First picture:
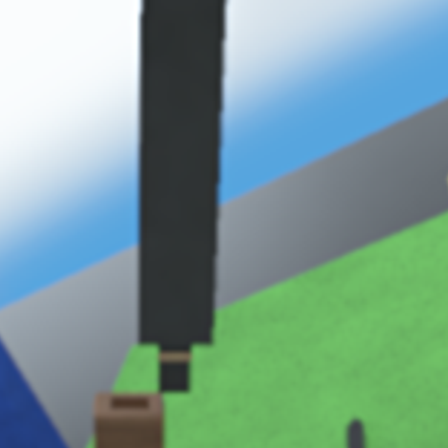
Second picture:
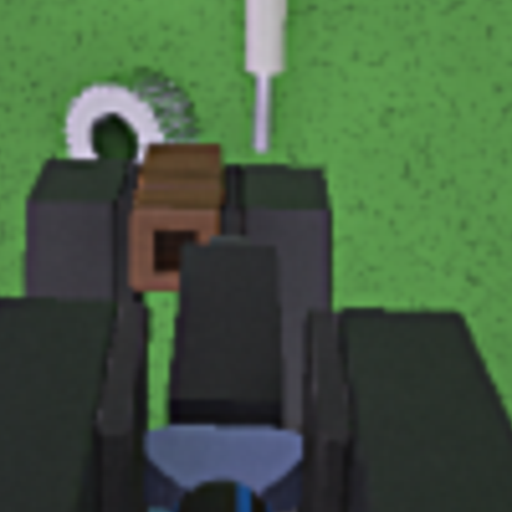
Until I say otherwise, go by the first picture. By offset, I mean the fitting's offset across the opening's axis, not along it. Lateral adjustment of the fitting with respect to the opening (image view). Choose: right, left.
Left

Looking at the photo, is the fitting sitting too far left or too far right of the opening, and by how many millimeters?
Too far right, 5 mm

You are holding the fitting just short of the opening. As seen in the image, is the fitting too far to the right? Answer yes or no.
Yes
